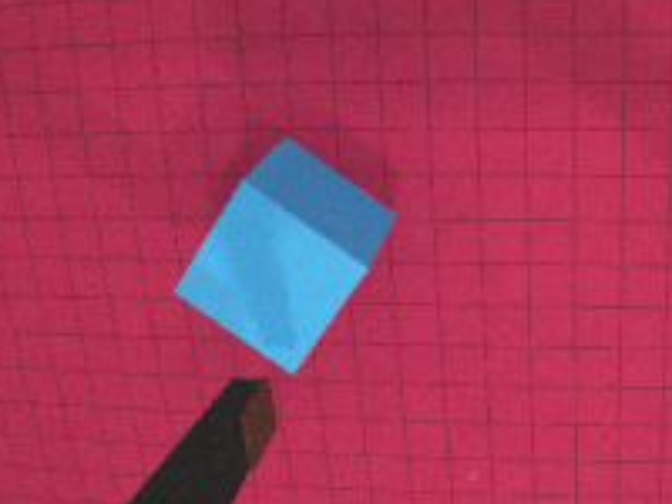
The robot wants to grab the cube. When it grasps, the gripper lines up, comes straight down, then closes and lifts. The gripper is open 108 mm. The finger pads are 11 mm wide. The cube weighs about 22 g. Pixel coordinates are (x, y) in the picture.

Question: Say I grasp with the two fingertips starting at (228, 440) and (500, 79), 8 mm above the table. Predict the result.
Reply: It's held firmly, and lifts cleanly.
